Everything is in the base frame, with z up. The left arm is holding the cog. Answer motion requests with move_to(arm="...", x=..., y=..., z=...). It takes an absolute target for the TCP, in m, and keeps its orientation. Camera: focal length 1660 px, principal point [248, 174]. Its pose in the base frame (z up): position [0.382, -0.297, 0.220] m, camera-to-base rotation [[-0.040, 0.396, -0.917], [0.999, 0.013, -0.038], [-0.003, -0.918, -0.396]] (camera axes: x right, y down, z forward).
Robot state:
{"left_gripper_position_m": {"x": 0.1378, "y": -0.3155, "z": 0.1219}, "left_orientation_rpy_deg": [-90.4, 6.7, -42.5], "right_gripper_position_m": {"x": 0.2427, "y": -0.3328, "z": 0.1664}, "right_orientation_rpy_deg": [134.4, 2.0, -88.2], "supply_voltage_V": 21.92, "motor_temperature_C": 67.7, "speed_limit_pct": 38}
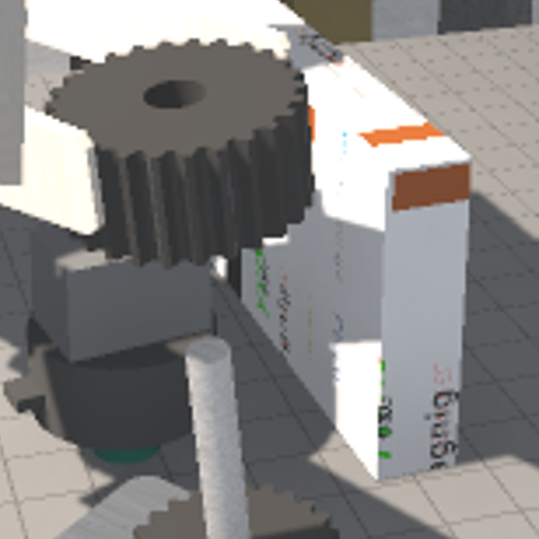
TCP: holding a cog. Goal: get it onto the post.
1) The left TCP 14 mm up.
move_to(arm="left", x=0.1378, y=-0.3155, z=0.1359)

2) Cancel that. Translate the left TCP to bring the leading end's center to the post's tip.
move_to(arm="left", x=0.1352, y=-0.3128, z=0.0922)
